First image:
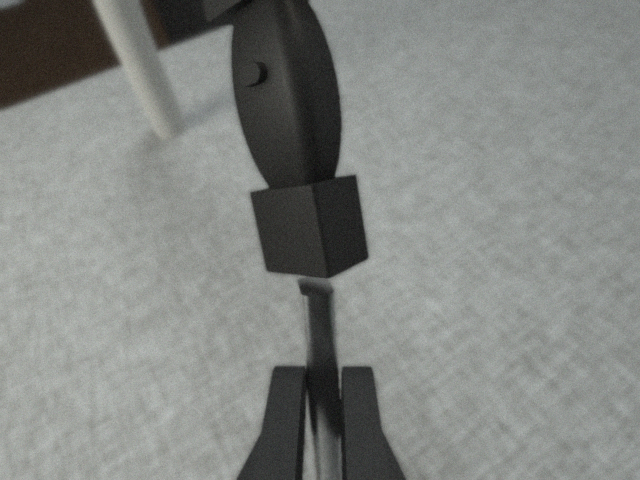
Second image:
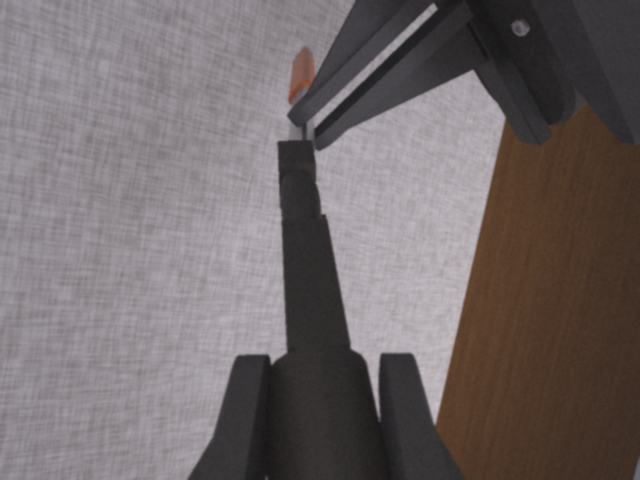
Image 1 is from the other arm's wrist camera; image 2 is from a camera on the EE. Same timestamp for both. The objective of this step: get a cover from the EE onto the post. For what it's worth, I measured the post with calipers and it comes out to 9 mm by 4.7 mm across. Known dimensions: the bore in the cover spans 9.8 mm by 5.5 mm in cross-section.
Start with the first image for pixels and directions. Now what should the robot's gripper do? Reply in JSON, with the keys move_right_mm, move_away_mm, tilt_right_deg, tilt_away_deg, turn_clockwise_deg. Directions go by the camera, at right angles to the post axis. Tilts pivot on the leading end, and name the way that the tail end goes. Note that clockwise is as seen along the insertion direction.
{"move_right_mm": -0.5, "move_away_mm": -1.7, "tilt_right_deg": 7, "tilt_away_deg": -1, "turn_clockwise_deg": 39}
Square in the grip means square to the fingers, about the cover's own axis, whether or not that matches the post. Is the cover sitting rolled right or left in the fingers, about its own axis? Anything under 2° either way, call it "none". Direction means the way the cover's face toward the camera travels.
left
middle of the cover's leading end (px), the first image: (316, 265)
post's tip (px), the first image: (314, 285)
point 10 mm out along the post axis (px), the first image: (310, 217)
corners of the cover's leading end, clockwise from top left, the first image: (264, 272), (306, 255), (371, 258), (330, 279)
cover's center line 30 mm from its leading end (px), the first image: (277, 52)
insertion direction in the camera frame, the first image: [0.05, 0.97, 0.22]
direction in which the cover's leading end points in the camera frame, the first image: [0.17, 0.96, 0.21]
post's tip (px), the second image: (300, 156)
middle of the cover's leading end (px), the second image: (294, 162)
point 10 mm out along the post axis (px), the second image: (300, 171)
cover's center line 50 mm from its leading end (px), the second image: (309, 301)
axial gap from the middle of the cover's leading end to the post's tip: 2.4 mm
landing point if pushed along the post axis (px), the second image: (295, 159)
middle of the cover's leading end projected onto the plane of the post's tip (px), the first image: (317, 281)
